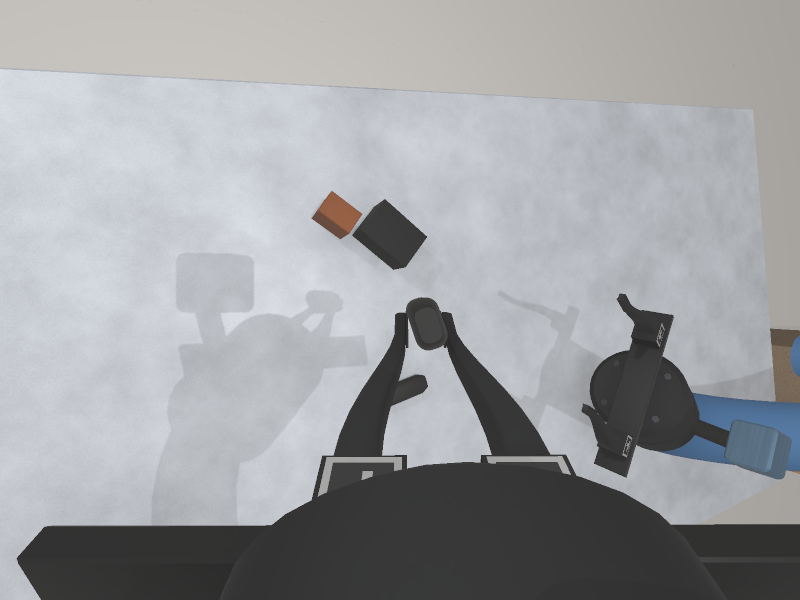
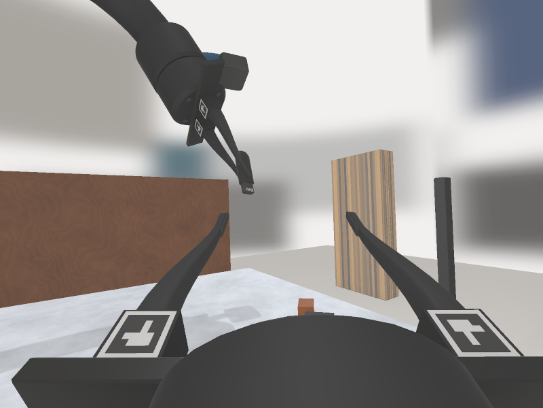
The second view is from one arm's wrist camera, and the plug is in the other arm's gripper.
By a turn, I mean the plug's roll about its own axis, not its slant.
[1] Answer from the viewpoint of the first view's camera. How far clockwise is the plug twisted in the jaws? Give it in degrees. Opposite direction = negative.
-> -18
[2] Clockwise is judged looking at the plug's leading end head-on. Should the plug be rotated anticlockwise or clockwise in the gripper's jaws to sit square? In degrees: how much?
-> 18° anticlockwise
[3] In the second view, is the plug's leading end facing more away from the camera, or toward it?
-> toward
